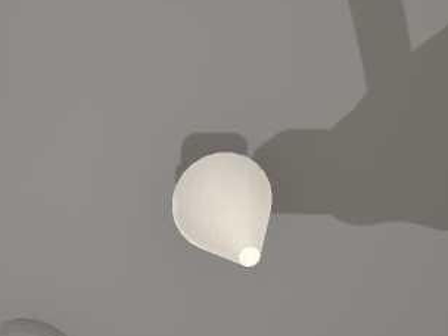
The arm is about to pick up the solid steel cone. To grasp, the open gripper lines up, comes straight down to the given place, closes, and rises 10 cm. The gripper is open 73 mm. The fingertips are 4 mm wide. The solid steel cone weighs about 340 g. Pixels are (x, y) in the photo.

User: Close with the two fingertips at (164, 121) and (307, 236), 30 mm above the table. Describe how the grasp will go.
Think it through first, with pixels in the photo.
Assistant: Way in: clear.
The fingers overlap it by 8 mm from their tips.
They only catch its edge, so the first finger pushes it aside.
Answer: A finger catches its edge, and pushes it aside.
